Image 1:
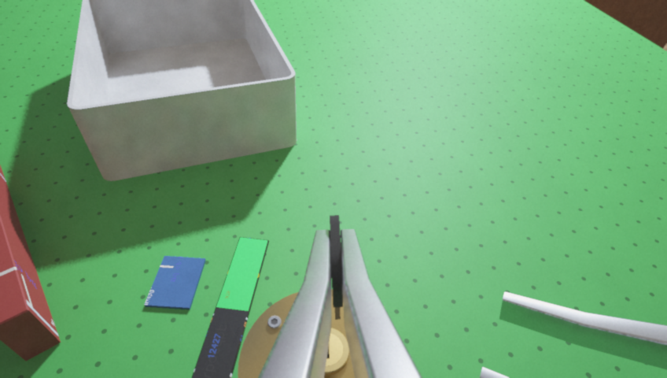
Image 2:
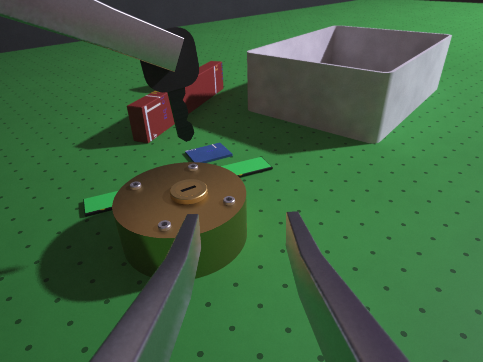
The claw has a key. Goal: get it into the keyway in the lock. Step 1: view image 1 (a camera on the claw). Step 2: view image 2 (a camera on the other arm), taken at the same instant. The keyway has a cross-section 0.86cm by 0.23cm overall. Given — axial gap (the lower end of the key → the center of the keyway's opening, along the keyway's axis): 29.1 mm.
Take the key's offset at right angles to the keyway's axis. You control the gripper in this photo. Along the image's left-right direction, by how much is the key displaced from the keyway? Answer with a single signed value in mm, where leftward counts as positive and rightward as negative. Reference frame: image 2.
-2.5 mm
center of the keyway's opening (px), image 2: [188, 188]
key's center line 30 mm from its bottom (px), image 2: [173, 78]
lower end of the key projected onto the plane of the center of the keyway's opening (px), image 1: [333, 345]
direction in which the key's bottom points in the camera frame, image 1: [0.02, 0.65, 0.76]
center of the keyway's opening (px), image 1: [326, 348]
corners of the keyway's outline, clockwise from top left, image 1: [323, 339], [328, 339], [329, 358], [324, 358]
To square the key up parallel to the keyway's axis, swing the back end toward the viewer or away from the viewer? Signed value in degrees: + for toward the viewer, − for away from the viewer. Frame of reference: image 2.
2
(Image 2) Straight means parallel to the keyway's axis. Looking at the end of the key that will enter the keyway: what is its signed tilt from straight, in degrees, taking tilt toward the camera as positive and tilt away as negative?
2°
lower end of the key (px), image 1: [337, 312]
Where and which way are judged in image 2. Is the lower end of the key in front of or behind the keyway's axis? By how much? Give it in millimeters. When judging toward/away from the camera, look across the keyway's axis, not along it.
in front, 2.4 mm
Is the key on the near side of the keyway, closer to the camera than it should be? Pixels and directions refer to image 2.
Yes
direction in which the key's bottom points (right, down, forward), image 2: [0.13, 0.85, 0.51]
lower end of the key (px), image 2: [187, 140]
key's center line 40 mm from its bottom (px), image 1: [335, 257]
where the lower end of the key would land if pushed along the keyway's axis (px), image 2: [193, 190]
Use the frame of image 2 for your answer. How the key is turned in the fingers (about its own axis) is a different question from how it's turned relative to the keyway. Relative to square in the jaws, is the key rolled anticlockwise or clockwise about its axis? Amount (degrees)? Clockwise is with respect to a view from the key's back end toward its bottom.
anticlockwise, 1°
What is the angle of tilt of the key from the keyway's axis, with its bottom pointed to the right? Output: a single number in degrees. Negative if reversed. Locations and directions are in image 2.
5
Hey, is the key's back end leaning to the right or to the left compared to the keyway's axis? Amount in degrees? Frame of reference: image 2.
left, 5°
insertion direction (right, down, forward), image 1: [-0.04, 0.70, 0.71]
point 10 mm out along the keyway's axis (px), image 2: [186, 172]
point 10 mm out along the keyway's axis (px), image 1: [327, 338]
